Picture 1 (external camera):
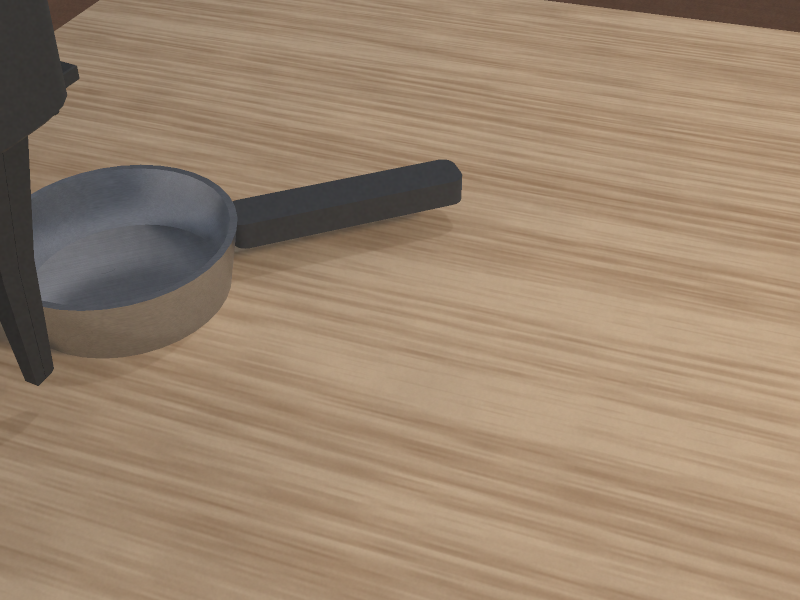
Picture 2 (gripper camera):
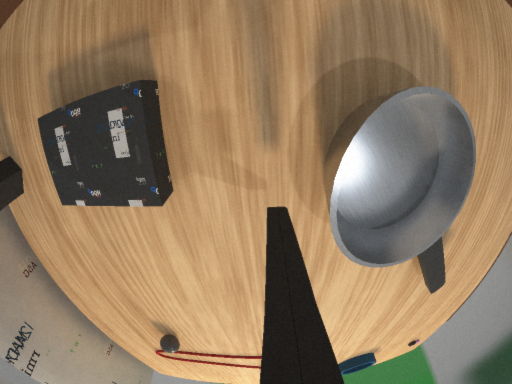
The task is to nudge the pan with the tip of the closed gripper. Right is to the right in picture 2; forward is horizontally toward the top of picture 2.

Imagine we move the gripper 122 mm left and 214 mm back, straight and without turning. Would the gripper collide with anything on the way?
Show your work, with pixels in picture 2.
Path of the gripper's tip: [276, 210] to [173, 341]
Height above the table: 19 mm to 19 mm
Nothing is in the way.
Answer: No.

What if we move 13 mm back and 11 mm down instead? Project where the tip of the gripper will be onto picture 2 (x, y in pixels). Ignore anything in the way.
[274, 218]

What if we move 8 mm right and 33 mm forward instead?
[296, 151]

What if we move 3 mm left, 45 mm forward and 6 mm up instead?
[274, 126]

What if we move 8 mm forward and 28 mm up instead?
[283, 230]

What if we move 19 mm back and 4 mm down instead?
[274, 232]

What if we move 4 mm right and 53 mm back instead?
[277, 274]

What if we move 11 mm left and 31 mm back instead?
[255, 251]
